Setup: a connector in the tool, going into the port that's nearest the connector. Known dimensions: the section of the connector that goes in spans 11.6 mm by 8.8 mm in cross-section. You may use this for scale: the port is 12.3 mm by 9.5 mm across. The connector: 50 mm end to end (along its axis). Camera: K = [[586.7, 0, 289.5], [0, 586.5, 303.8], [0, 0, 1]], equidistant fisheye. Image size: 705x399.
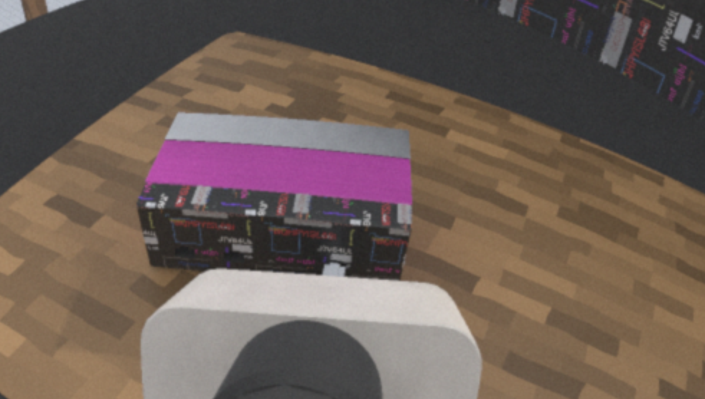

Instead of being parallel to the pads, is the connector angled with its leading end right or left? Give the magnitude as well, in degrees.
Unclear from this view: somewhere between 30 degrees left and 15 degrees right. A closer look or another angle would help.

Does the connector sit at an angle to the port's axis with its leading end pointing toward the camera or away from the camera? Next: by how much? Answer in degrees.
toward, 5 degrees
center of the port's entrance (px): (335,267)
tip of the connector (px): (335,269)
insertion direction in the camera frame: [0.12, -0.77, 0.63]
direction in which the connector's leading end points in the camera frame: [0.22, -0.80, 0.56]
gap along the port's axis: 0.9 mm
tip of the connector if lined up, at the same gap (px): (334,268)
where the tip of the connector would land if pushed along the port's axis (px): (335,268)
